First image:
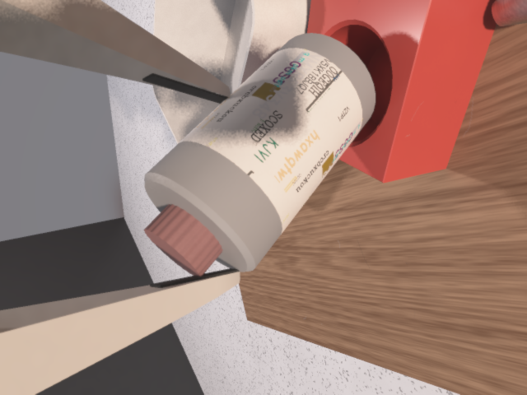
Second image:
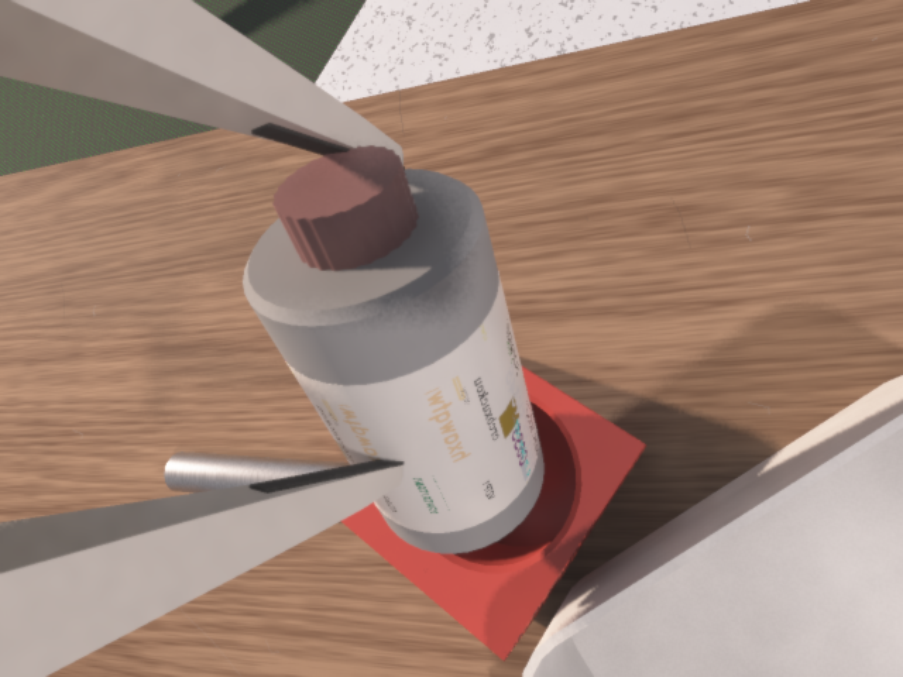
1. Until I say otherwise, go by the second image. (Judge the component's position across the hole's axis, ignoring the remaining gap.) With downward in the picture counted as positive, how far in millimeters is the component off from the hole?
-1 mm

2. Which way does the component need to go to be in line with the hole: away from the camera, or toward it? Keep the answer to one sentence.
It needs to go toward the camera.

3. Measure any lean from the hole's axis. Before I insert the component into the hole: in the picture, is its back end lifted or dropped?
Lifted
